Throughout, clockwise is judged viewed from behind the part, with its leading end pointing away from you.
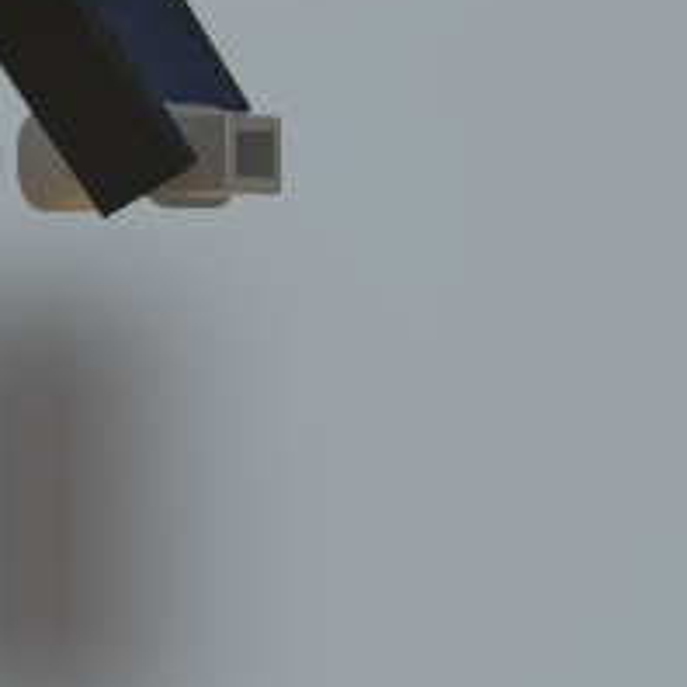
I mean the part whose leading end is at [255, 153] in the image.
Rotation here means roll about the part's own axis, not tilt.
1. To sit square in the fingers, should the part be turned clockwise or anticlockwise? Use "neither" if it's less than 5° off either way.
Clockwise
